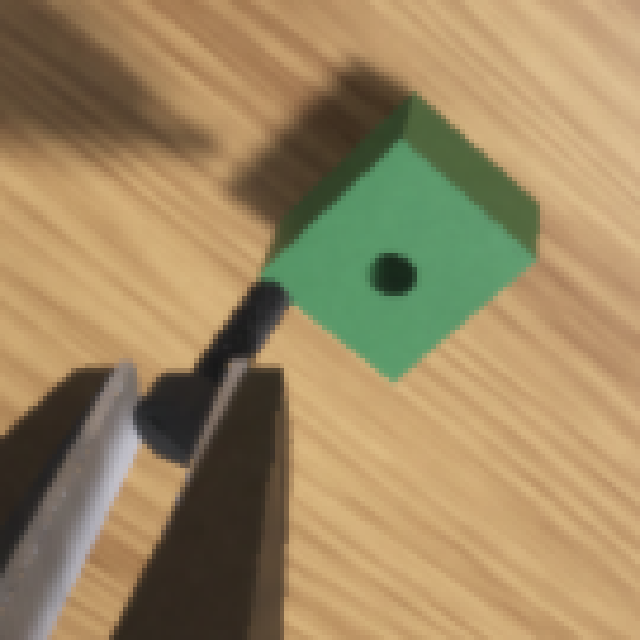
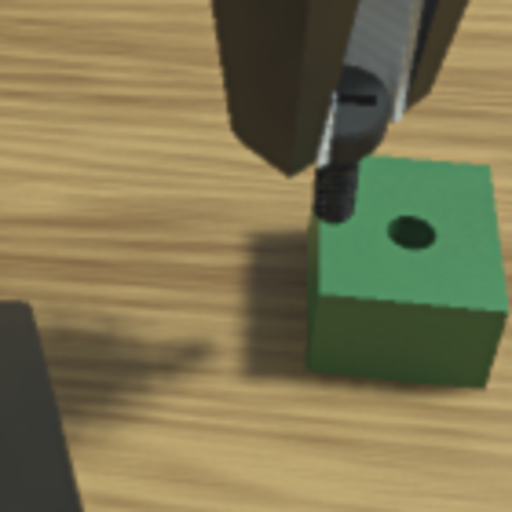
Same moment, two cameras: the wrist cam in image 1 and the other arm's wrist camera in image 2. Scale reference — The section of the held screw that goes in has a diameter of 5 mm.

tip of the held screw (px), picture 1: (271, 294)

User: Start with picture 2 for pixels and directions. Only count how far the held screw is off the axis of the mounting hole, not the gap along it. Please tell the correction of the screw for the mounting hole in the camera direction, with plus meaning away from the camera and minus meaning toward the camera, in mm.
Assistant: +8.2 mm

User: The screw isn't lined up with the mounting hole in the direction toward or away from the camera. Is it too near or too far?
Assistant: Too near
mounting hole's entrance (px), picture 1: (392, 275)

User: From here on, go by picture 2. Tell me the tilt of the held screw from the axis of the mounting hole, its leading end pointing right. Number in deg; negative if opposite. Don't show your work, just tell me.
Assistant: +1.6
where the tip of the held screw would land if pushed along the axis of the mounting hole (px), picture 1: (287, 252)
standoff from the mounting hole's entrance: 9.2 mm
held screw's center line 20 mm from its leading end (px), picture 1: (184, 421)
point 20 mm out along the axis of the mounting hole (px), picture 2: (440, 106)
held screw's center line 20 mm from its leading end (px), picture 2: (342, 111)
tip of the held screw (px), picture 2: (333, 207)
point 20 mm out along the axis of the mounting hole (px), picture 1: (370, 373)
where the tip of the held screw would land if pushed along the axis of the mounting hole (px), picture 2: (323, 262)
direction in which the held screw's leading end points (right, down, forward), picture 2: [0.11, 0.52, 0.85]

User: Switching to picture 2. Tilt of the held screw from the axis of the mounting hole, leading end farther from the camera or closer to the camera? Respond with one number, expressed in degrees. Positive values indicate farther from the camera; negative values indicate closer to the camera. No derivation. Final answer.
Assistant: +17.7
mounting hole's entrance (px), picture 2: (411, 232)

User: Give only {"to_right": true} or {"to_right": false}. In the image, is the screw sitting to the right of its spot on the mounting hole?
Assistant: {"to_right": false}

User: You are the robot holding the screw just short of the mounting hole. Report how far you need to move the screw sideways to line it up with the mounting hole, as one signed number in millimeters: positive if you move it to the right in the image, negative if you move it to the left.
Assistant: +9.5 mm
